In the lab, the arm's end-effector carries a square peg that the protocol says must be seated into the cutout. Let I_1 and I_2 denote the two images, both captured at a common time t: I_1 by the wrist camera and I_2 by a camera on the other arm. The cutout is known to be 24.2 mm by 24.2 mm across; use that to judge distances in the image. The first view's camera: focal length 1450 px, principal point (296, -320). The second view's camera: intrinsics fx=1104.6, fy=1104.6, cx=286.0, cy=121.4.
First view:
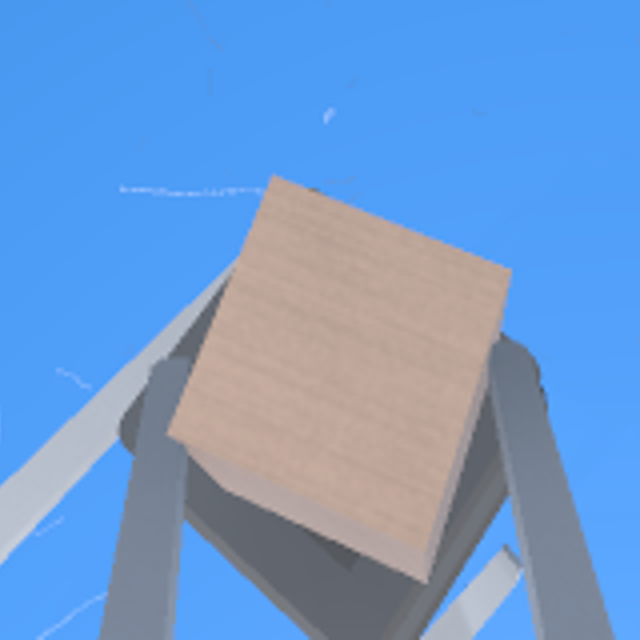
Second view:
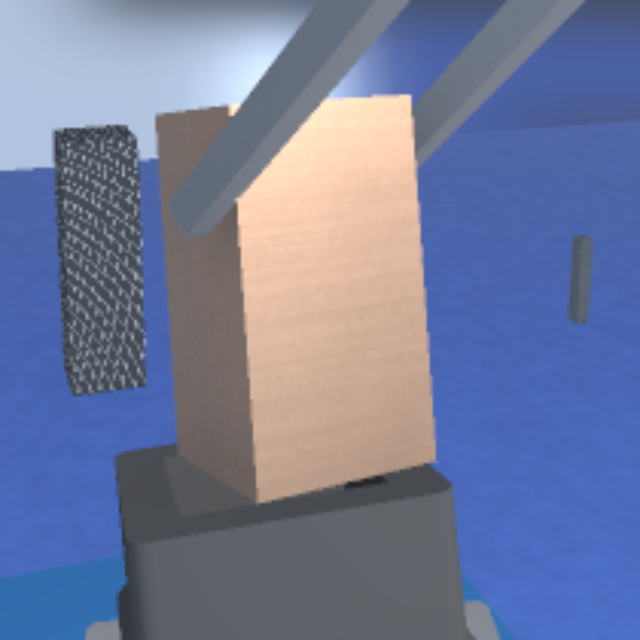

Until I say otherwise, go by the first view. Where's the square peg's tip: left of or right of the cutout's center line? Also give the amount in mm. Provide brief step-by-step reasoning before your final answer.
Tip at (362, 423), cutout at (329, 401)
Gap along the axis ≈ 0.6 mm
Pushed straight in, it lands at (363, 424)
Its miss has a component of 33.3 px right
Scale that way ≈ 8.61 px/mm
Offset = 33.3 / 8.61 = 3.9 mm
Answer: right, 3.9 mm

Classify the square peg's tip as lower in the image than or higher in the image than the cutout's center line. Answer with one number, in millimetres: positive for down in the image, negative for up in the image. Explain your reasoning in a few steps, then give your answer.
Tip at (362, 423), cutout at (329, 401)
Gap along the axis ≈ 0.6 mm
Pushed straight in, it lands at (363, 424)
Its miss has a component of 23.9 px down in the image
Scale that way ≈ 9.55 px/mm
Offset = 23.9 / 9.55 = 2.5 mm
Answer: 2.5

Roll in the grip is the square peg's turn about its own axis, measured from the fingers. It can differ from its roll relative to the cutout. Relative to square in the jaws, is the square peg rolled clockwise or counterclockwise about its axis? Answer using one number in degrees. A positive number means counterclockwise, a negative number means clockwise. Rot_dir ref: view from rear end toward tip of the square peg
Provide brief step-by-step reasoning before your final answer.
Across its tip, its midline runs from (267, 381) to (462, 467)
Square in the fingers, that would run from (258, 429) to (467, 418)
So it's rolled about 25° clockwise
Answer: -25

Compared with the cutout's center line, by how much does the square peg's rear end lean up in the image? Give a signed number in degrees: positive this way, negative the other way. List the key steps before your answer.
Tip at (362, 423)
30 mm back along its center line: (350, 377)
If it were straight, that would be at (344, 370)
The difference has a component of 7.4 px down in the image
At about 11.11 px/mm, that's 7.4 / 11.11 = 0.7 mm
Its rear end leans asin(0.7 / 30) = 1° that way, so its tip points up in the image
Answer: -1

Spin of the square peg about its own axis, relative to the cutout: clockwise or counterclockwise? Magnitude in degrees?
counterclockwise, 16 degrees

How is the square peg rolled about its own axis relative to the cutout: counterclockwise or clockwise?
counterclockwise
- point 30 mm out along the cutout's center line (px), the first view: (305, 345)
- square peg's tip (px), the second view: (302, 457)
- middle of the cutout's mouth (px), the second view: (267, 469)
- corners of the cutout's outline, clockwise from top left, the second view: (162, 458), (339, 430), (389, 482), (180, 517)
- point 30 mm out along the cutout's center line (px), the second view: (243, 228)
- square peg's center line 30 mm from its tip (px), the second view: (285, 218)
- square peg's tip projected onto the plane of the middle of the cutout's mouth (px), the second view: (303, 462)

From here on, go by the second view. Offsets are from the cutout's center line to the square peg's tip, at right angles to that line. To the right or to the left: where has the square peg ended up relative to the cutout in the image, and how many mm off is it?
To the right, 4.5 mm

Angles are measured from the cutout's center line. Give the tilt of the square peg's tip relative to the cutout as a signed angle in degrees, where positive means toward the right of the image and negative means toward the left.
-2°
